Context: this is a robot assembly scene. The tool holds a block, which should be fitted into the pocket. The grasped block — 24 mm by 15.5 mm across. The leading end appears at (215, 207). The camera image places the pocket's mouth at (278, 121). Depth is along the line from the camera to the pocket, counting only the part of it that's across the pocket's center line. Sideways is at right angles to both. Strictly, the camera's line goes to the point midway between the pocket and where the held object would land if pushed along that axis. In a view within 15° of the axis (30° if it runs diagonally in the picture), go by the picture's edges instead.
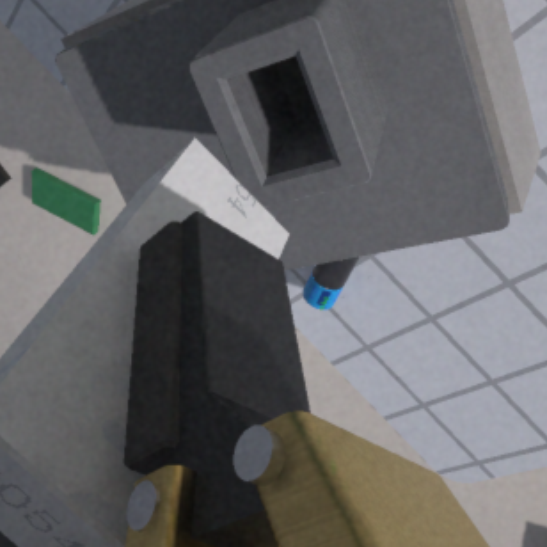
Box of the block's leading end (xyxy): [148, 140, 285, 267]
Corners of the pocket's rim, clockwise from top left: (224, 81), (294, 57), (332, 161), (265, 179)
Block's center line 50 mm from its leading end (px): (91, 405)
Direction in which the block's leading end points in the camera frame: [0.37, -0.53, 0.76]
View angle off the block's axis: 37°
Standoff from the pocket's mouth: 36 mm
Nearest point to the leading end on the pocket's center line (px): (235, 197)
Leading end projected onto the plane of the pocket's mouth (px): (262, 130)

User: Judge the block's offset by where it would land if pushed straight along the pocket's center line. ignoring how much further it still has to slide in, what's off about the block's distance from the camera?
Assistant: it's too far

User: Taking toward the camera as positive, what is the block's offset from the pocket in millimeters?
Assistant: -4 mm

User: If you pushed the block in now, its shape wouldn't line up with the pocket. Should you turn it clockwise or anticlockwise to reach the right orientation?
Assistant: Turn it clockwise.

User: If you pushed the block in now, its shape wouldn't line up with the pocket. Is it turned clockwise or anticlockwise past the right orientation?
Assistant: It's turned anticlockwise past it.

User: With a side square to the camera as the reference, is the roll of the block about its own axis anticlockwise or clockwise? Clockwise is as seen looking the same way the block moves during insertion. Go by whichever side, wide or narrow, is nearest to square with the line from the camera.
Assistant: Clockwise

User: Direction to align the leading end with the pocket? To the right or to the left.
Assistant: Right

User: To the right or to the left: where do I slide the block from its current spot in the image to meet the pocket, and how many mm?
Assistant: To the right, 2 mm

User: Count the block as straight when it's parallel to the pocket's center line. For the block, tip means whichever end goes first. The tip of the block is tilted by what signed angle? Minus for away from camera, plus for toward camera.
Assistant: +3°

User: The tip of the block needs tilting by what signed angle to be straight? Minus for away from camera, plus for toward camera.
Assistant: -3°
